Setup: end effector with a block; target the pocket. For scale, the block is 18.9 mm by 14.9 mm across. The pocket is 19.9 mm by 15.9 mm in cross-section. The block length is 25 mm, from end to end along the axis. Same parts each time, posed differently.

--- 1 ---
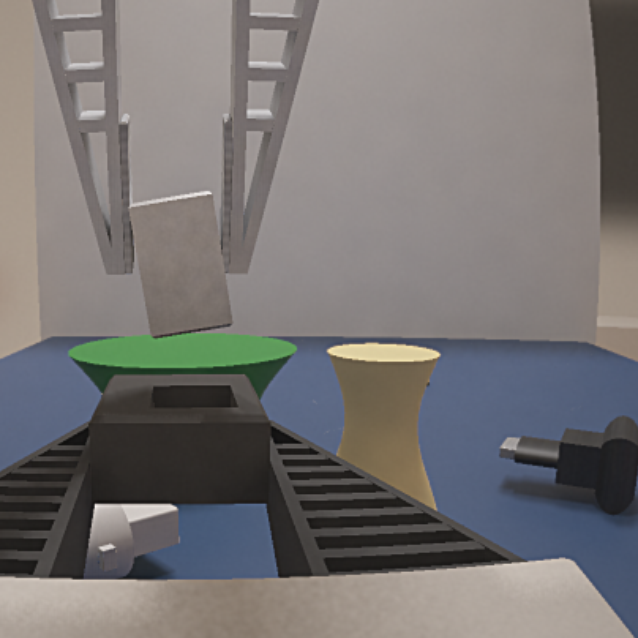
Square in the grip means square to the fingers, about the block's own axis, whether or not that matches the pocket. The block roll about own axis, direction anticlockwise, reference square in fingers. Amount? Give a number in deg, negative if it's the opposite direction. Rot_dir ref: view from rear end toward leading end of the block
0

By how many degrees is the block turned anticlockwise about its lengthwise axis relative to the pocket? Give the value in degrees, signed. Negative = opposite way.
0

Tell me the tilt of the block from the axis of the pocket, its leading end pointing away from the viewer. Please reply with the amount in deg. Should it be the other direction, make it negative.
3
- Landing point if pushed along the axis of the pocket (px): [191, 392]
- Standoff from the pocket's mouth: 13 mm

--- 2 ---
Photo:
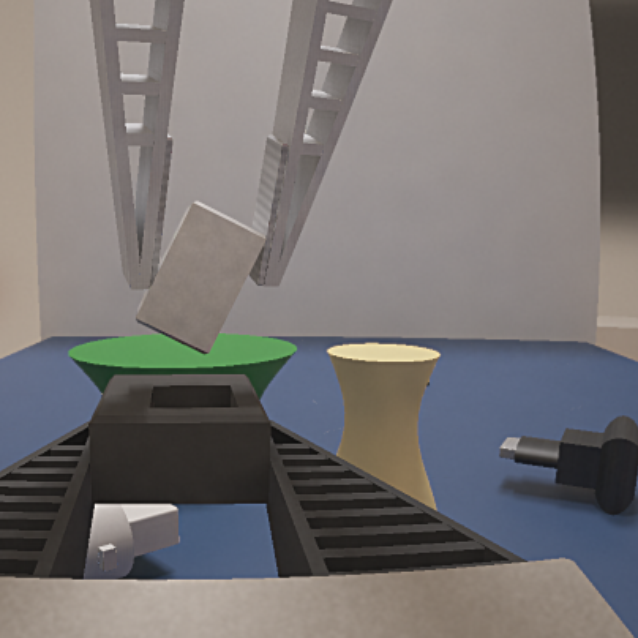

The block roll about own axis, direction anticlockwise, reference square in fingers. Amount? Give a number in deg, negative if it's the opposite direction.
-17

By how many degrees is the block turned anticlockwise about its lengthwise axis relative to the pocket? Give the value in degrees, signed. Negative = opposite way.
2

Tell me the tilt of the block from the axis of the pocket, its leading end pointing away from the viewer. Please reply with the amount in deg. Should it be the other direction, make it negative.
-2
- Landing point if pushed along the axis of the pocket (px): [169, 390]
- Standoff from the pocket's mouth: 12 mm

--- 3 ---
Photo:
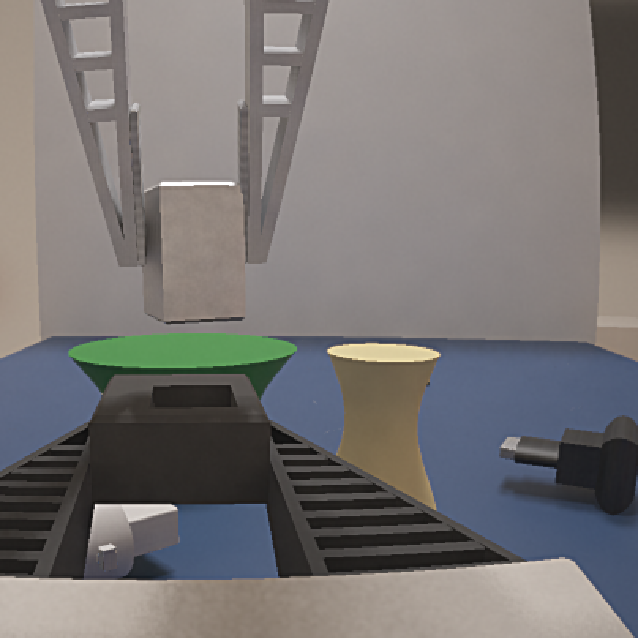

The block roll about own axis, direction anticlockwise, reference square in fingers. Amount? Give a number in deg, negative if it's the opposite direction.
14

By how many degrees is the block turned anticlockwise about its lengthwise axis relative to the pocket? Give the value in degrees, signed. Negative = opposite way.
13

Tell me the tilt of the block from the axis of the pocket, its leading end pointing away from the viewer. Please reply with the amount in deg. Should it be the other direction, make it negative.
0
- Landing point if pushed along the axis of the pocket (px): [192, 395]
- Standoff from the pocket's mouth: 15 mm

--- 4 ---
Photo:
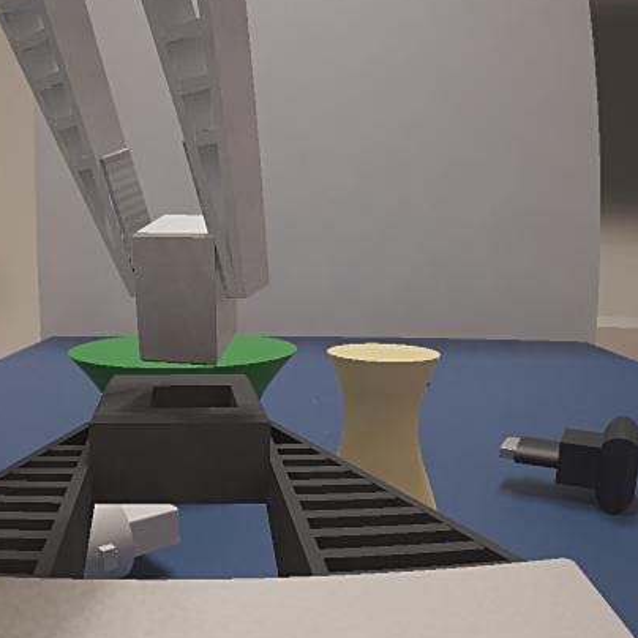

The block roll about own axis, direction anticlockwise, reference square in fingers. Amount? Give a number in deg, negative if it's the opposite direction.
28

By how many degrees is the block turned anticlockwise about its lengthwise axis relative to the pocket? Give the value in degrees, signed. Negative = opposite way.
-16

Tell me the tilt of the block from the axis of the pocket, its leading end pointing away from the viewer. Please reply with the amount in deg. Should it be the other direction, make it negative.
12
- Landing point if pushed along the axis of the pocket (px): [191, 390]
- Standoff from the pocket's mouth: 9 mm

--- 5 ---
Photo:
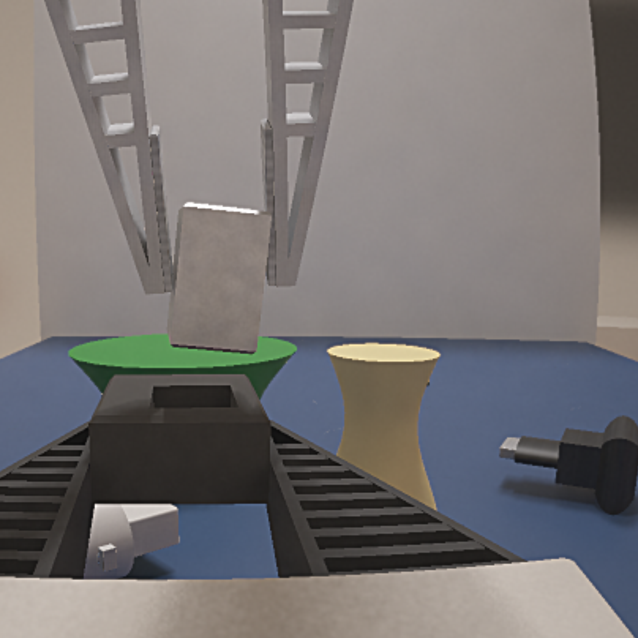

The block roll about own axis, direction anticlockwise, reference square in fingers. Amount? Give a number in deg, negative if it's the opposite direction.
6

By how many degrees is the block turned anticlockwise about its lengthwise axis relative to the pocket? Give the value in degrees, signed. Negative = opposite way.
3

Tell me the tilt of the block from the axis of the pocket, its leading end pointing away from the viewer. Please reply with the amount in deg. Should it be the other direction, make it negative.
0
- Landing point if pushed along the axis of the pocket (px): [208, 400]
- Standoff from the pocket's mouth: 11 mm

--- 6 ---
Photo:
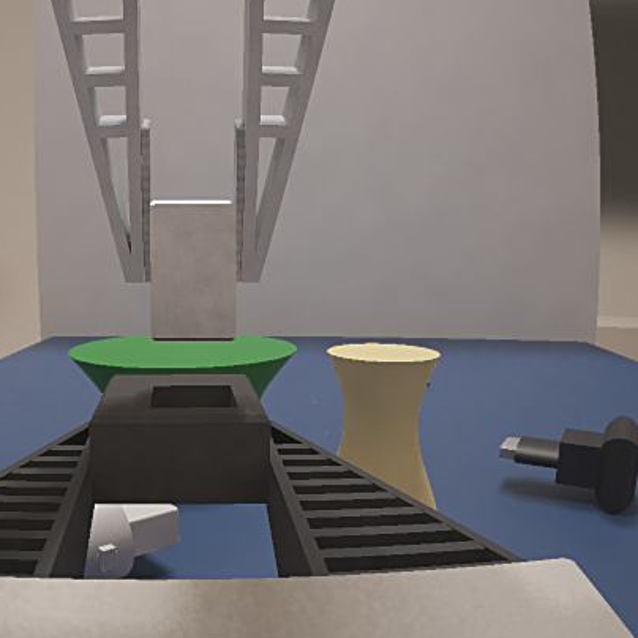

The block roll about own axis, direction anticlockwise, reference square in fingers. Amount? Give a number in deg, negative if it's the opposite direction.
0

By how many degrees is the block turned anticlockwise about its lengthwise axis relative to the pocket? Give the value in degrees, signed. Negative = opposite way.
0

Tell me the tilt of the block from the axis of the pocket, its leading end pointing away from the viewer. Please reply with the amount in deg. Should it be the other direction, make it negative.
0
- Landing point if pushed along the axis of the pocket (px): [192, 395]
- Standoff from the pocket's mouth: 12 mm

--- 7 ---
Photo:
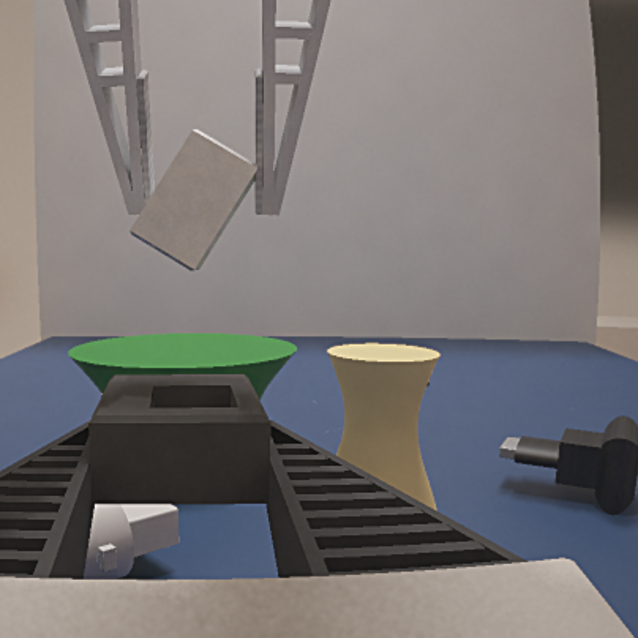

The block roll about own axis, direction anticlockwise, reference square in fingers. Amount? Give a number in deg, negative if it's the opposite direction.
1

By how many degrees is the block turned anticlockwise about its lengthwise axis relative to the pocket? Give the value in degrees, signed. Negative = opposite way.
-5

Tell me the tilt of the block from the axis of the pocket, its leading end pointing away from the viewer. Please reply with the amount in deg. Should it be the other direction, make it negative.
1
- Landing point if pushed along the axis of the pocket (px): [166, 380]
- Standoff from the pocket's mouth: 27 mm

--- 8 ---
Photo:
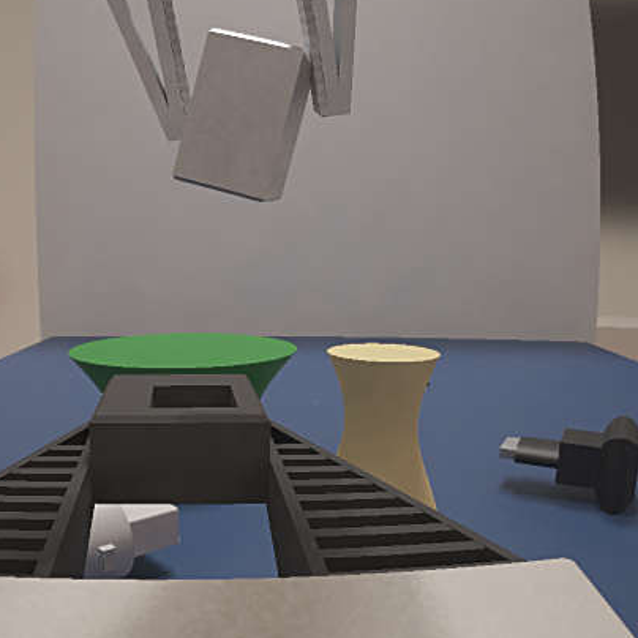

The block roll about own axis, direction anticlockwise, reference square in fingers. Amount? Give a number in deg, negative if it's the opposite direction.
-13

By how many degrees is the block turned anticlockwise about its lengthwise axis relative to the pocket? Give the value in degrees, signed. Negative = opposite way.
-15

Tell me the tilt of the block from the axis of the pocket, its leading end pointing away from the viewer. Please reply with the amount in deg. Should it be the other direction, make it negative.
8
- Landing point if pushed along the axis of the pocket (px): [228, 414]
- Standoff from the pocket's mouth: 38 mm
